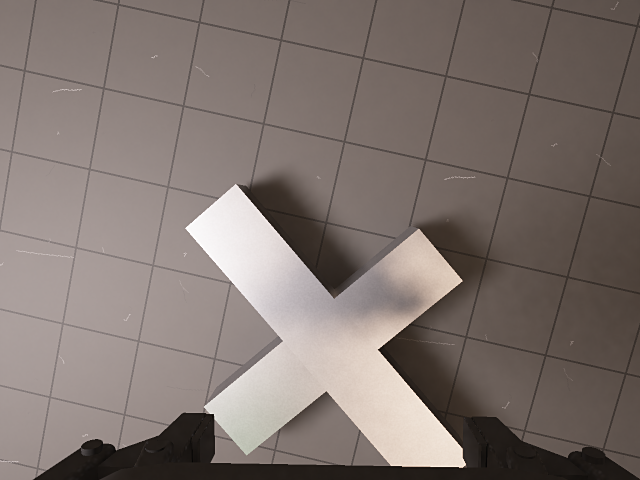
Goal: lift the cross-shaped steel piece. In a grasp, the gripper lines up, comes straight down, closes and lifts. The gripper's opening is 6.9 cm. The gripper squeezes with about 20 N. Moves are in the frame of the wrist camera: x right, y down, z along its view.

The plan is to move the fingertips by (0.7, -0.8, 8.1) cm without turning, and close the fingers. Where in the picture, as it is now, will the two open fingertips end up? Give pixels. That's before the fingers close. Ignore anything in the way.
(271, 340) and (422, 341)

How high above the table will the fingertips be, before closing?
0.6 cm

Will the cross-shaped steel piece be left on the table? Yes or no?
Yes

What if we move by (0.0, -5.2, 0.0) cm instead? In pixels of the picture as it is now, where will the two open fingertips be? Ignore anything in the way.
(215, 247) and (462, 247)

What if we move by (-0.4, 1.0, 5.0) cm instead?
(235, 403) and (412, 405)
